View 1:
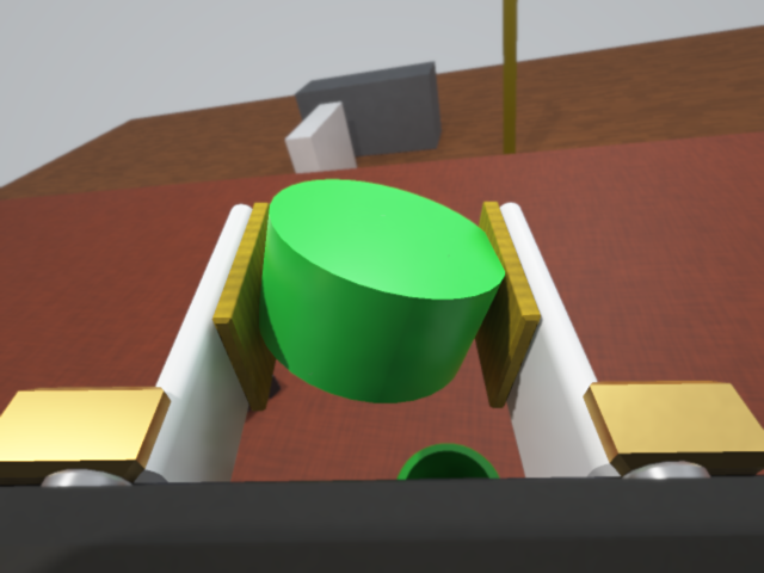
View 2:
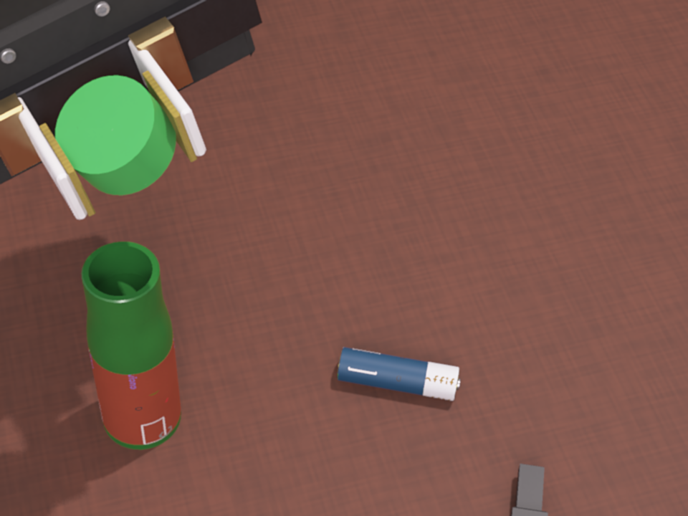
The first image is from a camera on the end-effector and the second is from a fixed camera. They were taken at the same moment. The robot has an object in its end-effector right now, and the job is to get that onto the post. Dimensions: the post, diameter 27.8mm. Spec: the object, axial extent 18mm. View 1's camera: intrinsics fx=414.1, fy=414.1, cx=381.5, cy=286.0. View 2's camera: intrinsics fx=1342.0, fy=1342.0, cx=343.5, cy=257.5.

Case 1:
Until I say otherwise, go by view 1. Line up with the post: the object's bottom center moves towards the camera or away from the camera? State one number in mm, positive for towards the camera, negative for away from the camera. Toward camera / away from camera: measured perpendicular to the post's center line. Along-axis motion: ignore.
1.8

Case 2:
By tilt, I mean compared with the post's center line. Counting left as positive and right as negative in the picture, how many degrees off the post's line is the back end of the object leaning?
-25°

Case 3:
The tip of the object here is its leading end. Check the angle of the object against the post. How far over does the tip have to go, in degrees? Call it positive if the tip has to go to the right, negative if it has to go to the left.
+25°

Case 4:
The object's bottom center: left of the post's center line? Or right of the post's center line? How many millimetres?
left, 8.2 mm

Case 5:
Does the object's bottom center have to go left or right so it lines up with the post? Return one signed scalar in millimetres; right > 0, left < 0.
8.2

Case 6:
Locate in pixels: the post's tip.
x=447, y=493

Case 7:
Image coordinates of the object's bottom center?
x=364, y=323

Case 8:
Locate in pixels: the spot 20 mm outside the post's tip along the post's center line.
x=439, y=451

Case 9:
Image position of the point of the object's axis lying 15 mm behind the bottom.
x=386, y=243

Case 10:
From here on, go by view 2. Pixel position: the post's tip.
x=120, y=270

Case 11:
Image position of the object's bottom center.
x=128, y=147

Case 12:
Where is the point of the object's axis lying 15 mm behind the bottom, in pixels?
x=108, y=127

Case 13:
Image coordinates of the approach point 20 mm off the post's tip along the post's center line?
x=115, y=235

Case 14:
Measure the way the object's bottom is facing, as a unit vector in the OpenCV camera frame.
[0.28, 0.34, 0.90]

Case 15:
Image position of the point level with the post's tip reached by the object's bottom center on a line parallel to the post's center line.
x=142, y=263

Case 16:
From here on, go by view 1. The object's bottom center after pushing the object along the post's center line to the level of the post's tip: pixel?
x=414, y=493
